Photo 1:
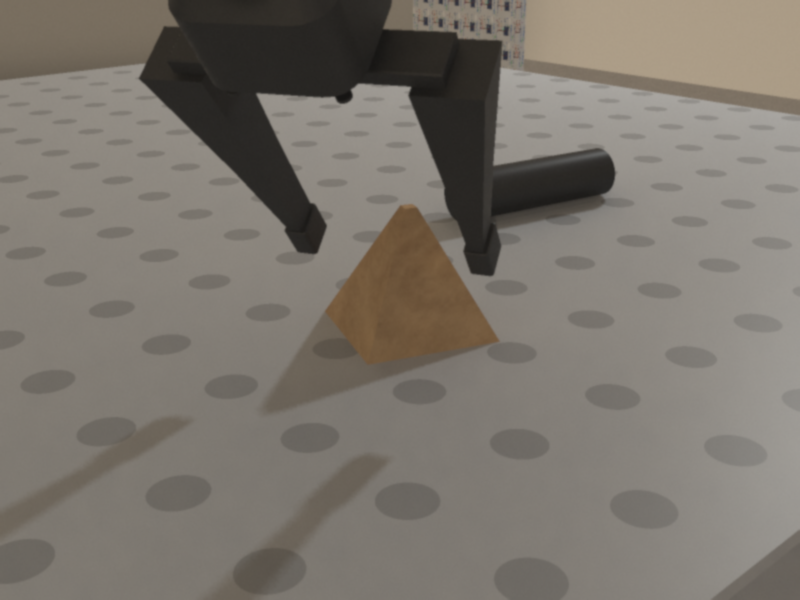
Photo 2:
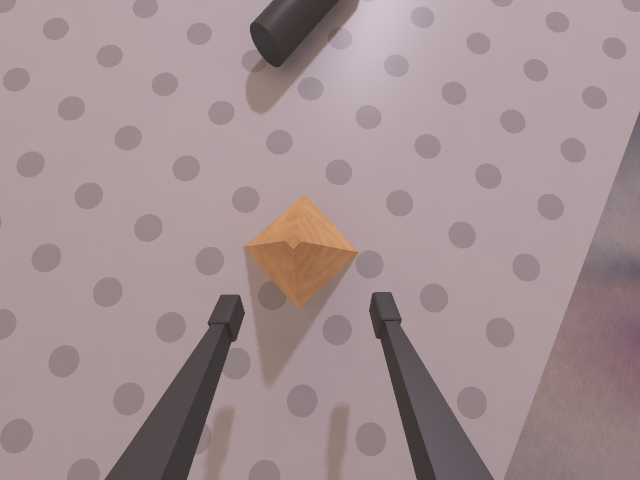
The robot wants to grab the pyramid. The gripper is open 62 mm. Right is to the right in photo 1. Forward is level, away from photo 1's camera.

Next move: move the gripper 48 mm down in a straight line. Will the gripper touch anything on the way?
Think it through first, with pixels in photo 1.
Path of the gripper's tip: (396, 248) to (397, 361)
Height above the table: 46 mm to -2 mm
After 42 mm, a finger hits the table at (471, 374).
Answer: Yes.
